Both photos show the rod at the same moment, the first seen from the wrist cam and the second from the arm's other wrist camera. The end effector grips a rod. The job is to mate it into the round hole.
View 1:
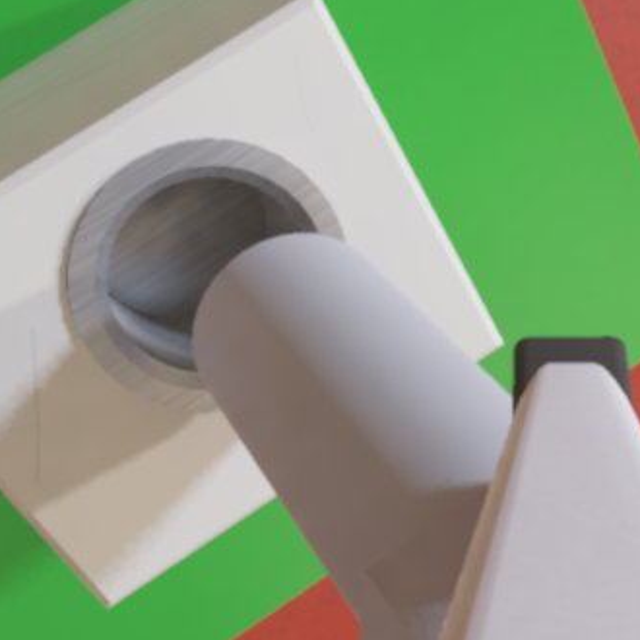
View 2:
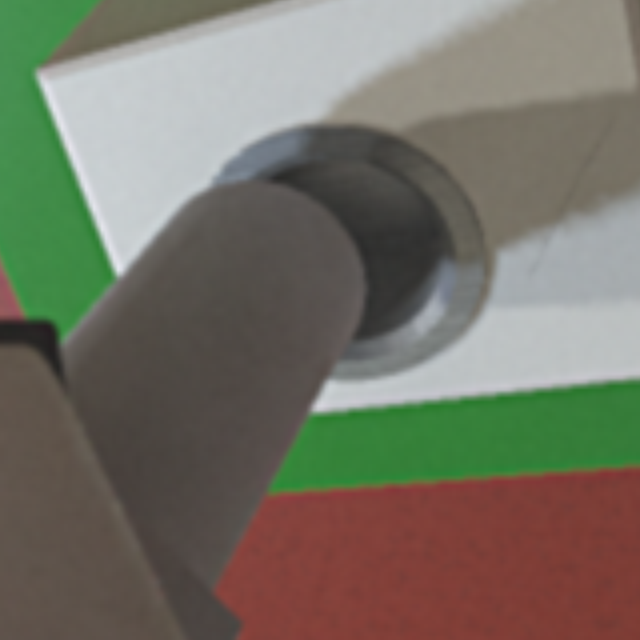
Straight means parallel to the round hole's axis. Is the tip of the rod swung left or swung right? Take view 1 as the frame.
It's swung left.
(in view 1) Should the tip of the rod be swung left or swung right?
It should be swung right.
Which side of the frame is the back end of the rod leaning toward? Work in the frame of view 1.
Right
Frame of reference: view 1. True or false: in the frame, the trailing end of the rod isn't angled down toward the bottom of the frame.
False
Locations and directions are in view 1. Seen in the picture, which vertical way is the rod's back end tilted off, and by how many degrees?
Down, 4°
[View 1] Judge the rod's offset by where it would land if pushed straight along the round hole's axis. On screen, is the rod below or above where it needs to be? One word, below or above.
below
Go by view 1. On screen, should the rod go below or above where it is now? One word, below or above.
above
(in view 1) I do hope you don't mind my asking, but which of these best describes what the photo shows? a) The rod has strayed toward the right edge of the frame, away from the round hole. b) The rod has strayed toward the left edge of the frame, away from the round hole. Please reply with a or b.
a
